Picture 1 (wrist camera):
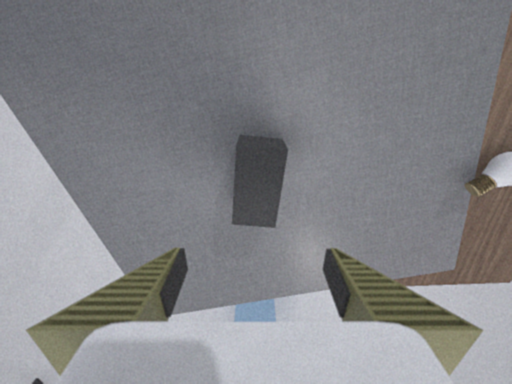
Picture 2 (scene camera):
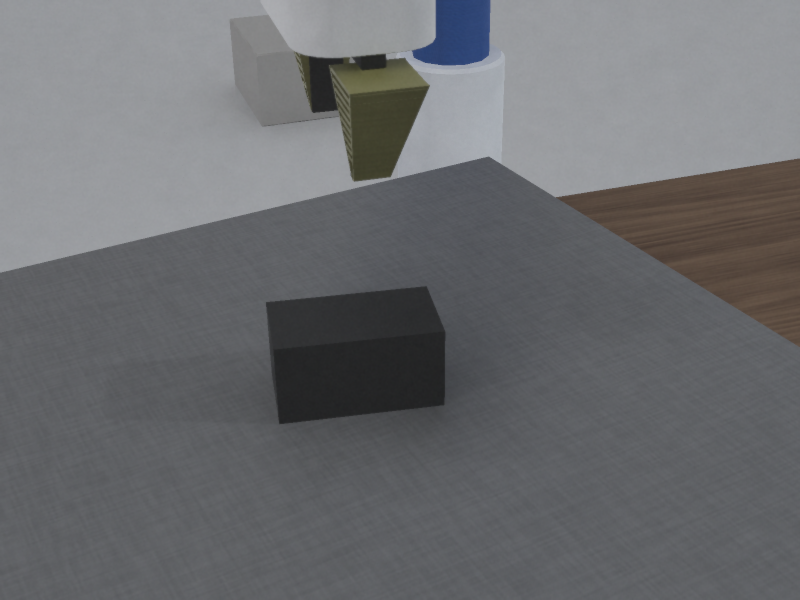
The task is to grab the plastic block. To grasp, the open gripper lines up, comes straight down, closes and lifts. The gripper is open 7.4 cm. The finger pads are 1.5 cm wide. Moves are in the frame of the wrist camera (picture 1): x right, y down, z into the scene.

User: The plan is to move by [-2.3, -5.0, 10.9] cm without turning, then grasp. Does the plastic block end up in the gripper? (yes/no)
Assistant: no

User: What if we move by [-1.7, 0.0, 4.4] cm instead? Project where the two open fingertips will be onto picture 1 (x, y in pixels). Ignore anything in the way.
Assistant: [182, 240] and [282, 240]

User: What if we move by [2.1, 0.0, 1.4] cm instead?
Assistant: [229, 251] and [351, 251]
